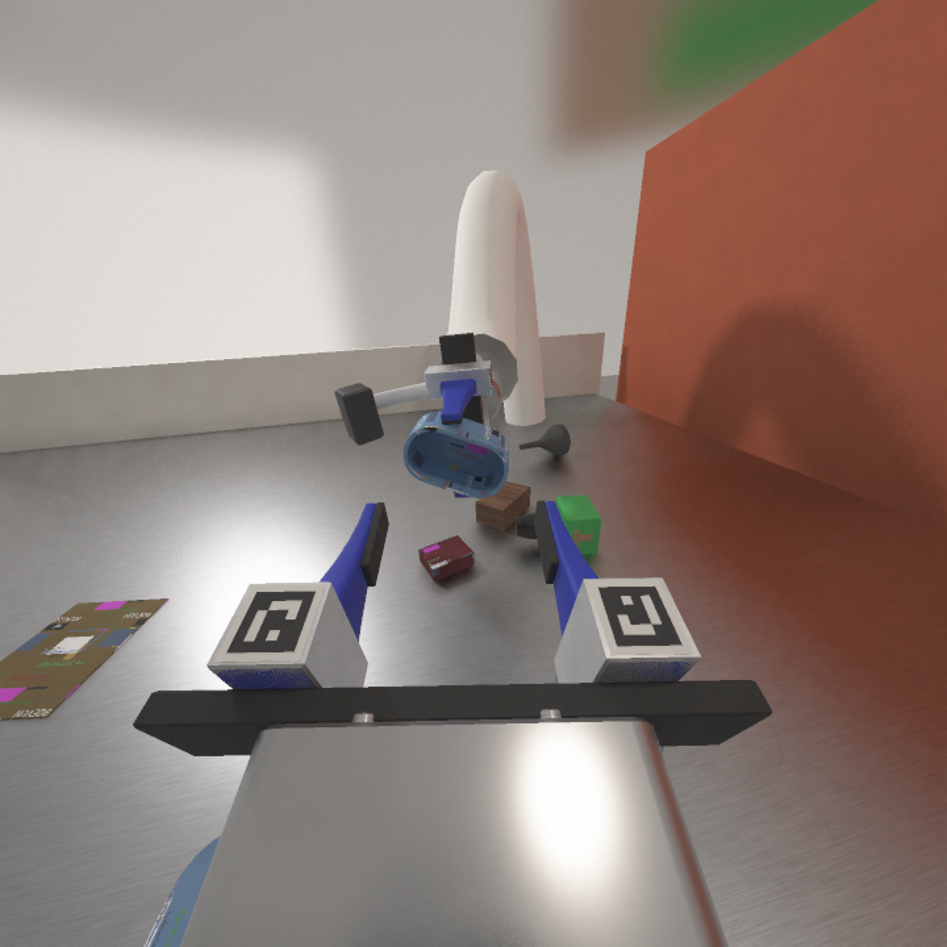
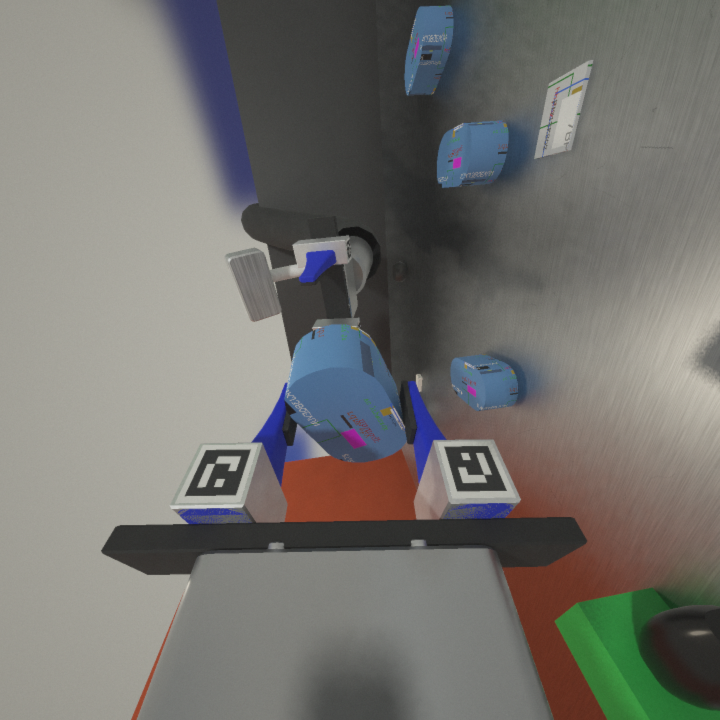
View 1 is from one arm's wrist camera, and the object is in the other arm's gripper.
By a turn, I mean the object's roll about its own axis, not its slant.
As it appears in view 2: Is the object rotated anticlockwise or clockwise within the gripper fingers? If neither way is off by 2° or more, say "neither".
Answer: Anticlockwise
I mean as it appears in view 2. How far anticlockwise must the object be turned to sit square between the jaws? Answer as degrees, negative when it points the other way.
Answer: -24
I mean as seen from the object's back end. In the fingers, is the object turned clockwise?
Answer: No
